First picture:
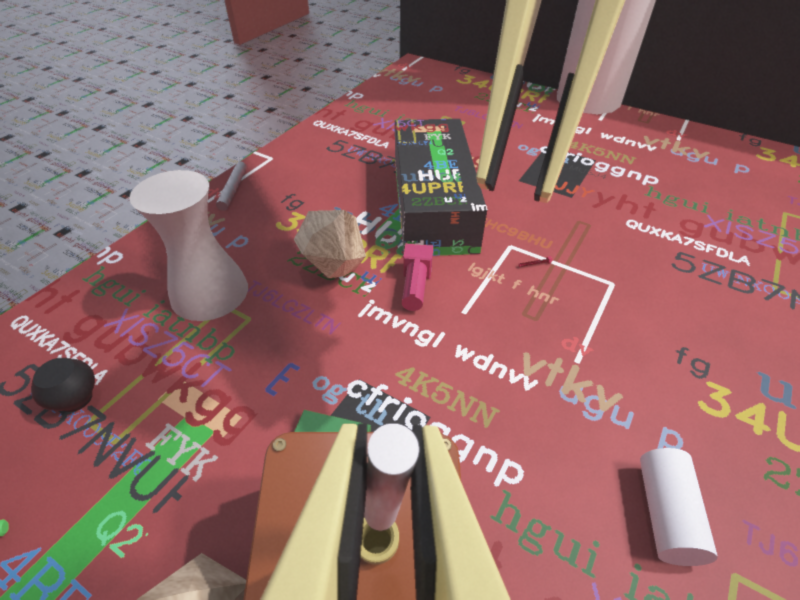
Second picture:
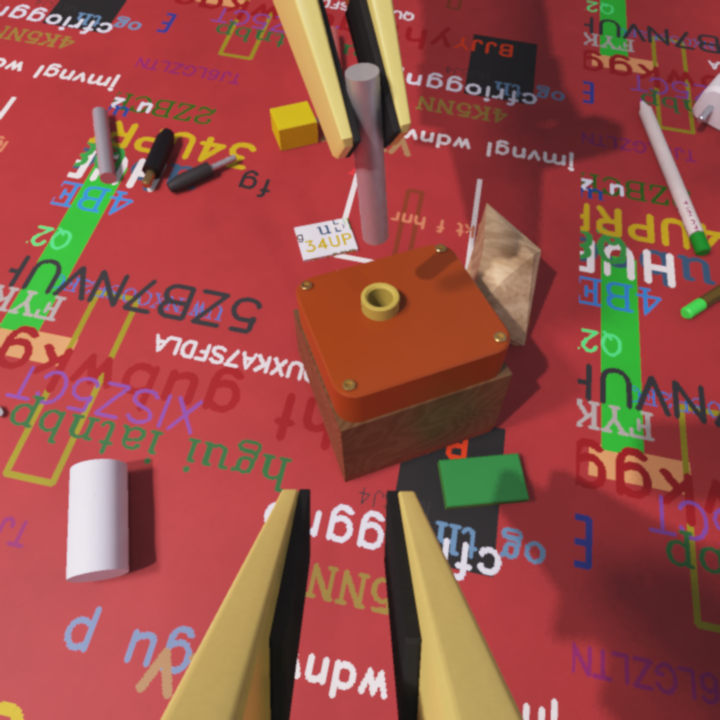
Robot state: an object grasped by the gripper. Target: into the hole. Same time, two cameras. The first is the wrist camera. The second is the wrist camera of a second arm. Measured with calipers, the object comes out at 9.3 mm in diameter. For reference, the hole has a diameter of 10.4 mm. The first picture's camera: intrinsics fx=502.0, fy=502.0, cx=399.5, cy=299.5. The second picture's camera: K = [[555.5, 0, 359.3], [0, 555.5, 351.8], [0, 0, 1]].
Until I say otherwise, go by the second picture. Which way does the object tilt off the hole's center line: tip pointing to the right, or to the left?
right
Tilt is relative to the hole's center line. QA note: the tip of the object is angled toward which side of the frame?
Right
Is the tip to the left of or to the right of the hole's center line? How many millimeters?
1.9 mm left
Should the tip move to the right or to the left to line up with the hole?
right
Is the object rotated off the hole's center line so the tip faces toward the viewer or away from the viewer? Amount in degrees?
1° away
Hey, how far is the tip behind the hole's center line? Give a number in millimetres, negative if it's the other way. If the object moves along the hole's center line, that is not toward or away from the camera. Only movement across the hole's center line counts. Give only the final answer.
-2.0
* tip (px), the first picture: (380, 512)
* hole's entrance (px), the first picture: (375, 536)
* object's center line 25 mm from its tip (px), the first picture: (384, 491)
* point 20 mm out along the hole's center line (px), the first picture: (373, 525)
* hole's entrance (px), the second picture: (380, 295)
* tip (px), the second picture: (375, 236)
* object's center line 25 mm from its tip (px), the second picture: (370, 177)
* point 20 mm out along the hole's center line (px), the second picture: (380, 259)
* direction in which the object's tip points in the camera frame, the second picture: [0.09, 0.58, 0.81]
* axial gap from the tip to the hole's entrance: 33.2 mm
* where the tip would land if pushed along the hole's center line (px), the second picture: (375, 299)
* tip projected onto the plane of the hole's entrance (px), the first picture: (383, 532)
